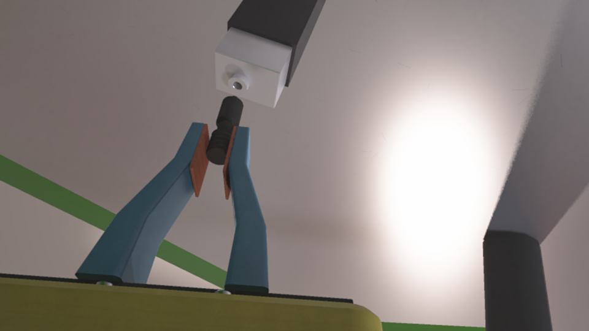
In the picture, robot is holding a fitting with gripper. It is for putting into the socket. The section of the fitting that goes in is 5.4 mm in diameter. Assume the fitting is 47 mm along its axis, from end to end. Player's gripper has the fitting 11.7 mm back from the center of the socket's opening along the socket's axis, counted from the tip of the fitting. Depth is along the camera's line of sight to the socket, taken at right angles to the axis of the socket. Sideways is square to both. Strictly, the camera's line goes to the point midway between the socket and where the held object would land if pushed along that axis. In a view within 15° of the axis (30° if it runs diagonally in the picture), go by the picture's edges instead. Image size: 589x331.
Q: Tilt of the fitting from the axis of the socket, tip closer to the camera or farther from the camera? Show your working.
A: If it were straight, the fitting would be seen about 50° from end-on
It's seen about 37° from end-on
Its rear end leans 50 - 37 = 13° closer to the camera, so its tip points farther from the camera
Final answer: Farther
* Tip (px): (234, 99)
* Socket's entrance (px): (237, 85)
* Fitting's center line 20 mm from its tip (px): (228, 121)
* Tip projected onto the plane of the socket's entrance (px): (241, 86)
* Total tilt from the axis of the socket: 16 degrees
